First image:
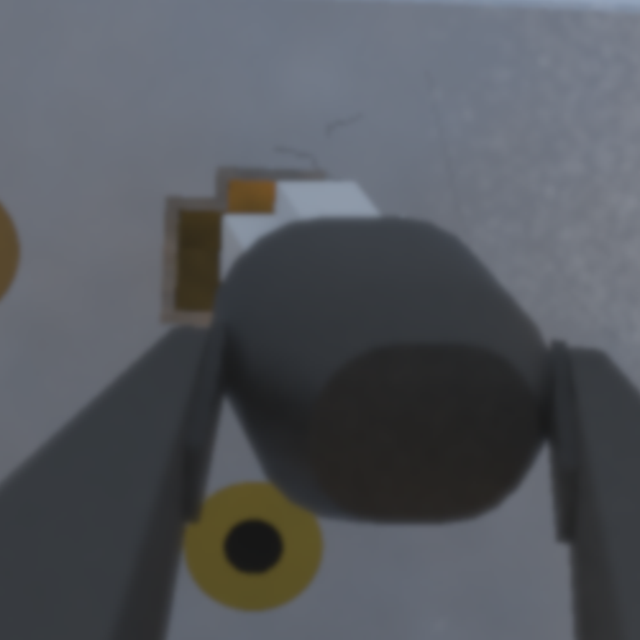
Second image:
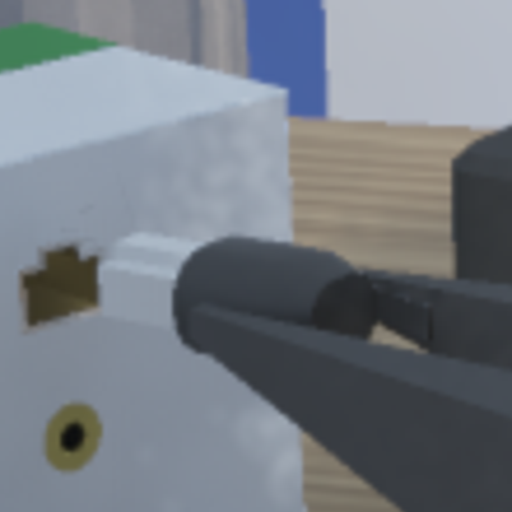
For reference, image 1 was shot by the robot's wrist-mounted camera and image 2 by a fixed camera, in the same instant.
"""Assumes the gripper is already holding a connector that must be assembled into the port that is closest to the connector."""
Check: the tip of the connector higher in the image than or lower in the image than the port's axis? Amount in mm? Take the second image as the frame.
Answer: 4.2 mm higher
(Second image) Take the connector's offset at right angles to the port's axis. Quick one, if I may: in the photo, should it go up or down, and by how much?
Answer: Down, 4.2 mm
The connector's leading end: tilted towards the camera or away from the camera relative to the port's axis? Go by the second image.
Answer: towards
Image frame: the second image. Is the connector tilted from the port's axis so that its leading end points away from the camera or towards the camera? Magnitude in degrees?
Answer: 7° towards
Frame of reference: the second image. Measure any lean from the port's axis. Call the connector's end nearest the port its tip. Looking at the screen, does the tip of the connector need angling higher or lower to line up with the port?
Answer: Higher
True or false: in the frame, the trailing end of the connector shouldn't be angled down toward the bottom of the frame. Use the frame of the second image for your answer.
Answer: False
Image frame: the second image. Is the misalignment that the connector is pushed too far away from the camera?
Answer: Yes
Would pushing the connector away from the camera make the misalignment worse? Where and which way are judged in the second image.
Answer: Yes
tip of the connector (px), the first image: [311, 265]
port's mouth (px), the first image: [266, 263]
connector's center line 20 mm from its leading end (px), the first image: [368, 351]
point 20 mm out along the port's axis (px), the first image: [265, 357]
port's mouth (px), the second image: [62, 290]
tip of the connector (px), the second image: [129, 278]
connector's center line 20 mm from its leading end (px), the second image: [245, 299]
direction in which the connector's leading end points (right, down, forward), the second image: [-0.70, -0.16, 0.69]
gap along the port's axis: 11.0 mm
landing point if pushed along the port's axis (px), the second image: [78, 261]
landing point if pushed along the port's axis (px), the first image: [309, 217]
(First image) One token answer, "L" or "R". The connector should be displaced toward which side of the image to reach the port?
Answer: L
